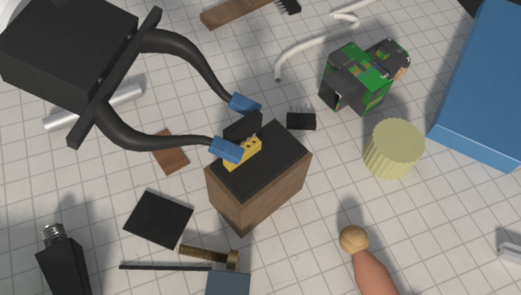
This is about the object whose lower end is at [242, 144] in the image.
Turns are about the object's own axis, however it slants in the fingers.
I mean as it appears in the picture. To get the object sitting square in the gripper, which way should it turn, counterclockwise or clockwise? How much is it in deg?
31° counterclockwise

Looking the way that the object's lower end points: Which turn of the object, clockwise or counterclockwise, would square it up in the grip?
Counterclockwise

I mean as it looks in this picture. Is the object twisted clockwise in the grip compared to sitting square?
Yes
